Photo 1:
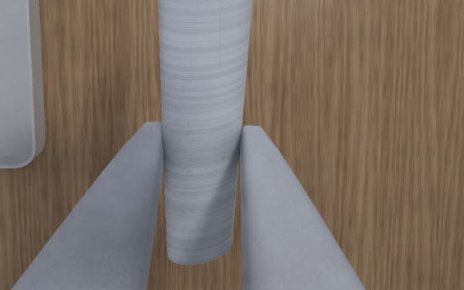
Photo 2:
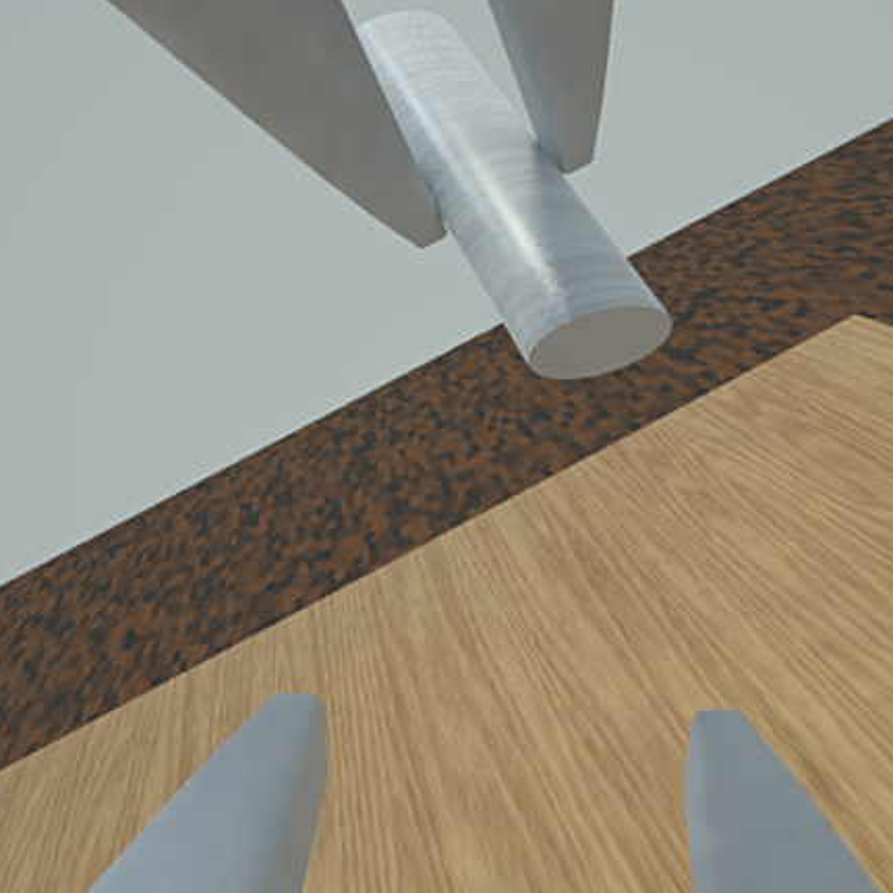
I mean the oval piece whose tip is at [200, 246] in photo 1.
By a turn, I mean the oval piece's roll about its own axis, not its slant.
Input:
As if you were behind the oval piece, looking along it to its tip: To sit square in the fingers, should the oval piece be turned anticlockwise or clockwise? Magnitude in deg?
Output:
18° clockwise
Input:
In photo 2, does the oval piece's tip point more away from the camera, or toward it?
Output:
Toward
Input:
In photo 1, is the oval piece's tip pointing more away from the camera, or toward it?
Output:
Away
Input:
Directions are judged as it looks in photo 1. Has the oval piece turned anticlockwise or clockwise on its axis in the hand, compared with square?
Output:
Anticlockwise
